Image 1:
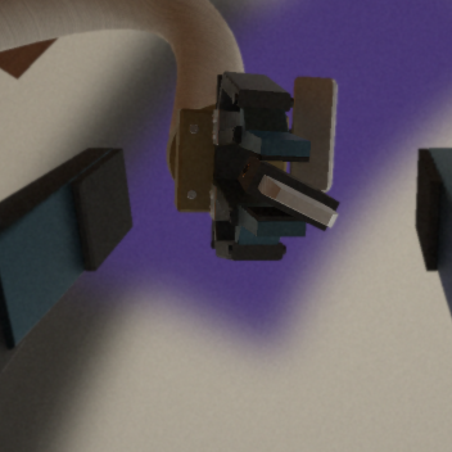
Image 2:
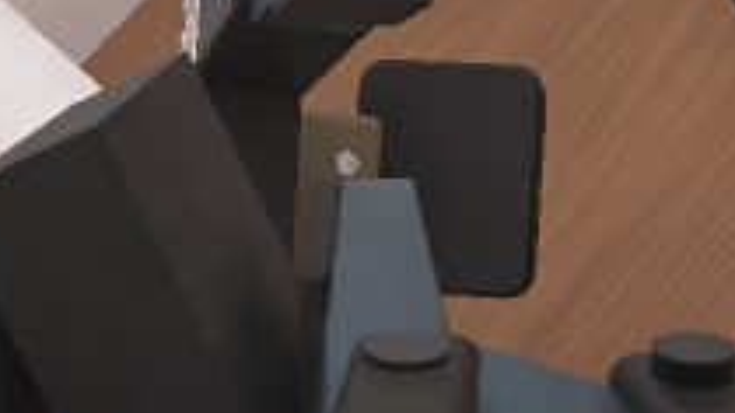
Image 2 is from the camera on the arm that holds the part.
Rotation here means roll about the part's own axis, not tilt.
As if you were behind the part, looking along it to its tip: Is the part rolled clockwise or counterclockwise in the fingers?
Counterclockwise
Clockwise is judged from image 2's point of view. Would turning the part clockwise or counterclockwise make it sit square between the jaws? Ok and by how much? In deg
25° clockwise
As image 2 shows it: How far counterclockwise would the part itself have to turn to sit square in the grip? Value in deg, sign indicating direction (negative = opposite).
-25
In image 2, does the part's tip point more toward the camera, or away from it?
Away
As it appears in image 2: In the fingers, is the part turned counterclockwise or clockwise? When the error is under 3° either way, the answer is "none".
Counterclockwise
